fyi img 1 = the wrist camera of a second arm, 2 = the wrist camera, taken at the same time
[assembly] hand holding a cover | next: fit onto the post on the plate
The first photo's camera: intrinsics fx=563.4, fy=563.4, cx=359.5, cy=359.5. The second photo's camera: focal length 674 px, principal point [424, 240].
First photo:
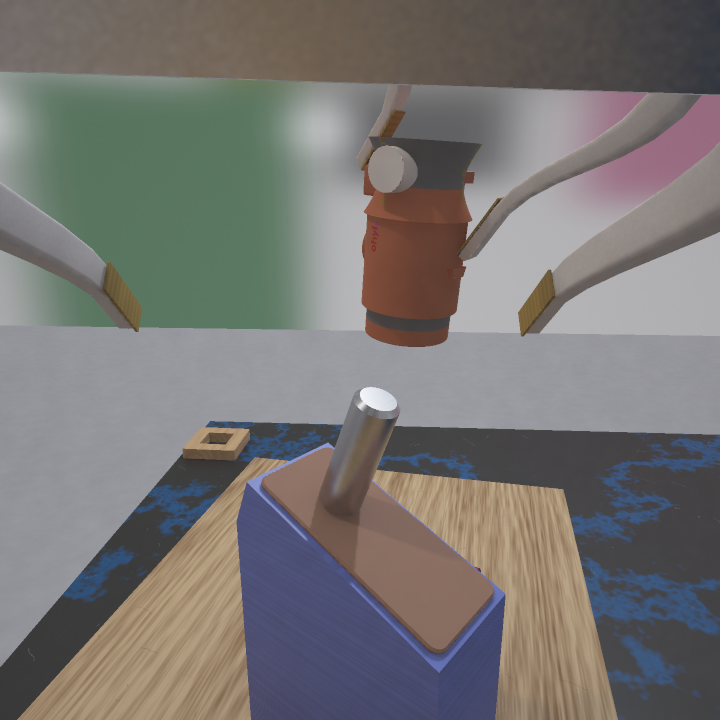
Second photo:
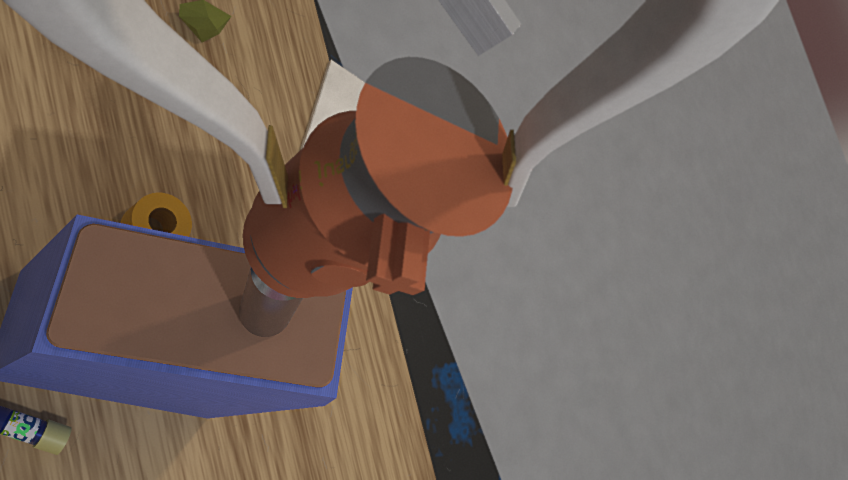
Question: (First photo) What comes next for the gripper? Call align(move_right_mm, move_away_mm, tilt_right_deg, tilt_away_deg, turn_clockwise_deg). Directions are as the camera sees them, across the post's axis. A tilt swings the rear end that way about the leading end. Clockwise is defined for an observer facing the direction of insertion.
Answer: align(-0.8, -2.0, 15, -6, 0)

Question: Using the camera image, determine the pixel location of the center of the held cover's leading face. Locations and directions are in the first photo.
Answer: [406, 333]

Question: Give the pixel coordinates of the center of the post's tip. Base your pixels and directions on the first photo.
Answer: [378, 398]

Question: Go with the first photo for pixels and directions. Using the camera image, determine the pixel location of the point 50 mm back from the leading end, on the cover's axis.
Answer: [421, 178]

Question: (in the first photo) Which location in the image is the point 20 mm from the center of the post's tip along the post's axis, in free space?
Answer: [396, 352]

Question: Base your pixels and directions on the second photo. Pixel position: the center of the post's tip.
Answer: [283, 268]

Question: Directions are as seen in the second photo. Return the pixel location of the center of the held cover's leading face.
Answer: [297, 243]

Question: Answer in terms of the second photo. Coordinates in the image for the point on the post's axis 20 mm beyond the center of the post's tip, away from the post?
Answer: [293, 244]

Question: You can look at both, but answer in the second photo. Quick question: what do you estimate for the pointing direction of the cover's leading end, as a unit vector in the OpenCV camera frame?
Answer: [-0.56, 0.29, 0.78]

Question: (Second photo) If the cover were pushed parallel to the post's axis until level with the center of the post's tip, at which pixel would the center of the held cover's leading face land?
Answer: [283, 275]

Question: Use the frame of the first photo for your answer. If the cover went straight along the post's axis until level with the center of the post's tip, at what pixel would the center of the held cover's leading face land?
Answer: [381, 396]

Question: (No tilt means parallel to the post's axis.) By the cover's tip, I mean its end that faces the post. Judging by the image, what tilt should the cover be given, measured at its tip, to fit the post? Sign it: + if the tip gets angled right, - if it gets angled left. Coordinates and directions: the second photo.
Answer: 15°

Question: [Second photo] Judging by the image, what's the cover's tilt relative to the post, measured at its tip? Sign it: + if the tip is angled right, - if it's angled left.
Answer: -15°
